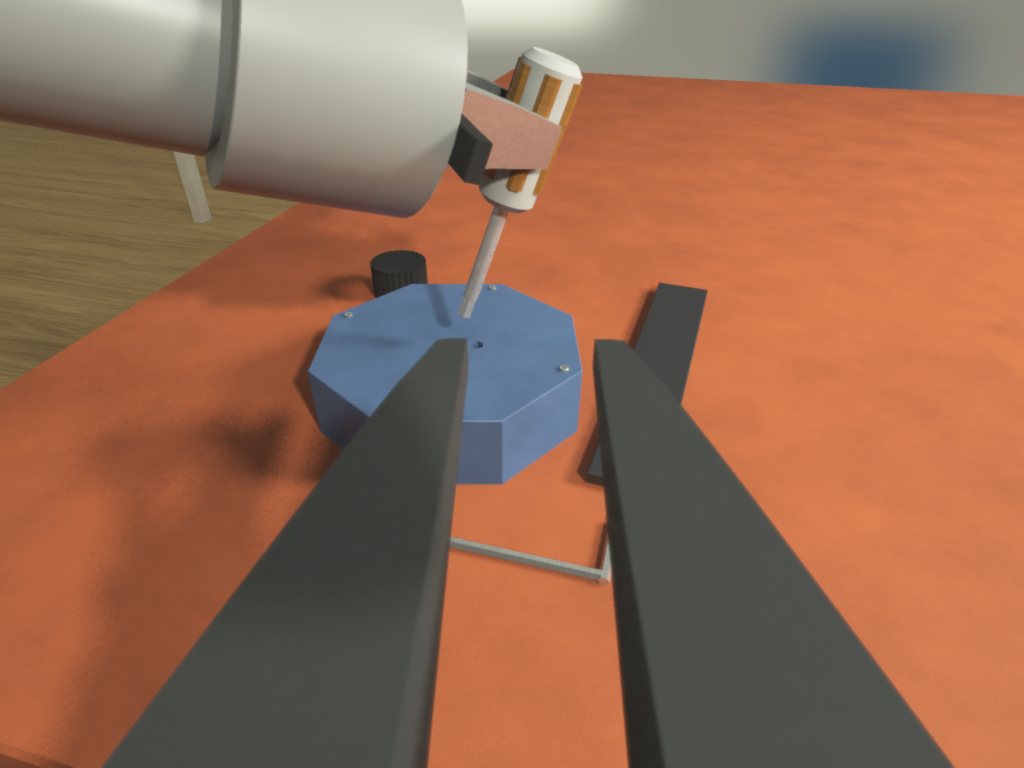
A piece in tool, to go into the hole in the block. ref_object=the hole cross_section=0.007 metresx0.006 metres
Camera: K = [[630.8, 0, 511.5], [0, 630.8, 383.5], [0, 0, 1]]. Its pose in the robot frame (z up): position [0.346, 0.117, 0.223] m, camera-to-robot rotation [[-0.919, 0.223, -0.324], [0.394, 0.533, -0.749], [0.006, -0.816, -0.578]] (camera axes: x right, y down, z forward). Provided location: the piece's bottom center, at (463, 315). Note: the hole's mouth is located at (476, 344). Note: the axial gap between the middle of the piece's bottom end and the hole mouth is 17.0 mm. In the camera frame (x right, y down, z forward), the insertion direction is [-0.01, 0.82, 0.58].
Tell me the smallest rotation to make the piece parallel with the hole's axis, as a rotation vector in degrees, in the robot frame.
[7, 18, 0]
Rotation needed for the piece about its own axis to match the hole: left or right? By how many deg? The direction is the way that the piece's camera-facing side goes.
Can't tell exactly from this view: somewhere between 21° left and 11° right. I'd look again from closer, or from another side.
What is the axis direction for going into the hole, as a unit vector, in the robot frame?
[0.00, 0.00, -1.00]
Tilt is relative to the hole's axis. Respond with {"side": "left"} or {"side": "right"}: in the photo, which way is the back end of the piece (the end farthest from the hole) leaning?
{"side": "right"}
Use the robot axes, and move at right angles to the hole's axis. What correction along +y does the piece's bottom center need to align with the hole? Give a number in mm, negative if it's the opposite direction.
0
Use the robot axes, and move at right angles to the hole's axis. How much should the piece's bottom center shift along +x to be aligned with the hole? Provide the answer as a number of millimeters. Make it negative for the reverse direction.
-6
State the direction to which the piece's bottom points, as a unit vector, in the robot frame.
[0.31, -0.12, -0.94]
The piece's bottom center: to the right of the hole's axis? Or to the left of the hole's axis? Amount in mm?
5 mm left
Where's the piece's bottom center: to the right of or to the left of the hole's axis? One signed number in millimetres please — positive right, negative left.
-5
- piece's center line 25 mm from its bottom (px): (480, 267)
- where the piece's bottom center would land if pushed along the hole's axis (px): (465, 347)
